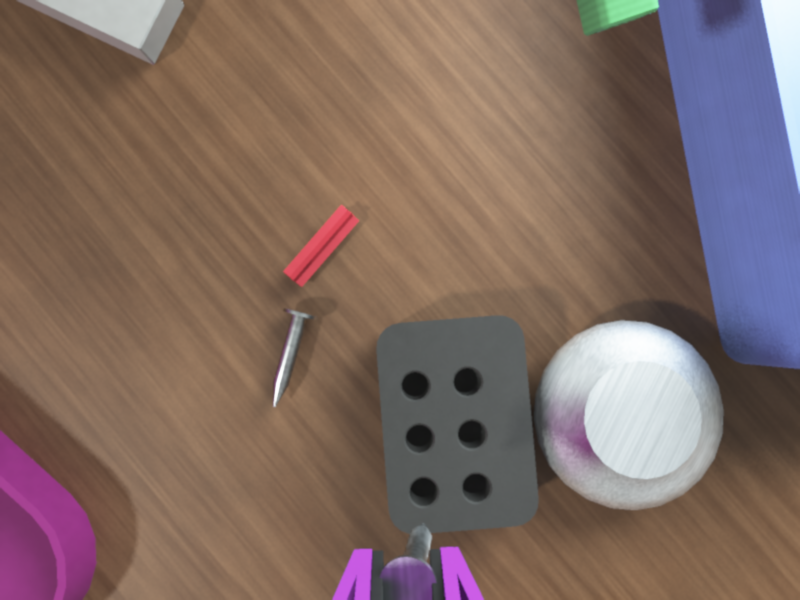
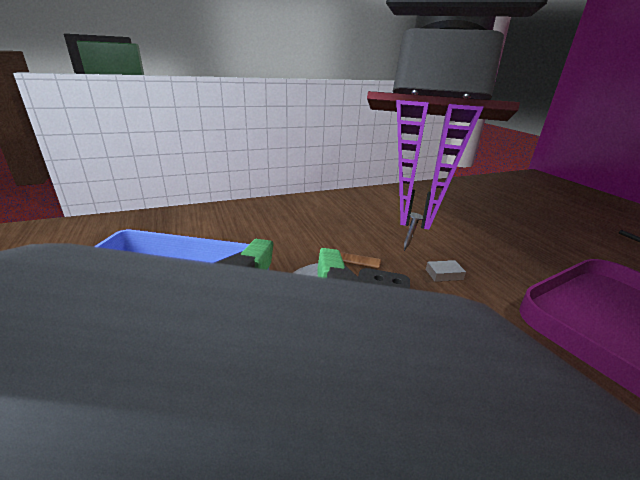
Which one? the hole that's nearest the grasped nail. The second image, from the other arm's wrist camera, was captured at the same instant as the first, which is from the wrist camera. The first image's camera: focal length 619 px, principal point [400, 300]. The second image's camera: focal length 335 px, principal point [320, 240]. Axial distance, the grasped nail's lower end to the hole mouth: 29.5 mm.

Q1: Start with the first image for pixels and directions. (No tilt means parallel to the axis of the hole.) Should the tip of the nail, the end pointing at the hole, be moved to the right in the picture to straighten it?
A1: No
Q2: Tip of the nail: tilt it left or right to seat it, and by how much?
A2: Left by 7.7°
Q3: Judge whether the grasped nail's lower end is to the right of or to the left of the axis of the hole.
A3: left
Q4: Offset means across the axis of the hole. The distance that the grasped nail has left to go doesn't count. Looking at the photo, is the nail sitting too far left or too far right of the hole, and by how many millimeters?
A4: Too far left, 1.0 mm
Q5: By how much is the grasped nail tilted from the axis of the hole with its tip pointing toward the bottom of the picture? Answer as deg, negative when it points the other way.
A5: -4.0
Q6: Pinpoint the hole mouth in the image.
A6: [423, 492]
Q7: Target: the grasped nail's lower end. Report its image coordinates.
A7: [423, 524]
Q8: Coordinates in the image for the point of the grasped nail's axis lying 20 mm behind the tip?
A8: [414, 561]
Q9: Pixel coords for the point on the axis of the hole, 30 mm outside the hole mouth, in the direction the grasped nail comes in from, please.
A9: [428, 525]
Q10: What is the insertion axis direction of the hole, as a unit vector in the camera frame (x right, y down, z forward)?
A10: [0.00, 0.05, 1.00]
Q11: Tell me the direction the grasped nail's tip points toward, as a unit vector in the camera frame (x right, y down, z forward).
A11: [0.14, -0.02, 0.99]
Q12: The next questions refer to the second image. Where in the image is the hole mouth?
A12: [397, 280]
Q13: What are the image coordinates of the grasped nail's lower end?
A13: [404, 250]
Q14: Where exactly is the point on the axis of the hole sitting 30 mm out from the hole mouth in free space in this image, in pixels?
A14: [403, 249]
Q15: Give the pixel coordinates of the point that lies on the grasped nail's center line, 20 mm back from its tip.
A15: [412, 228]
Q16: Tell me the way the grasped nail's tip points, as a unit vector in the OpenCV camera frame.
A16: [-0.19, 0.87, 0.45]
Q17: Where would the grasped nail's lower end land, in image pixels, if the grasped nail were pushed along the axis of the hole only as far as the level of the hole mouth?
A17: [398, 281]
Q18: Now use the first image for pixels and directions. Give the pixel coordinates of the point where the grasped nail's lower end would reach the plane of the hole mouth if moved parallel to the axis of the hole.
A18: [420, 492]
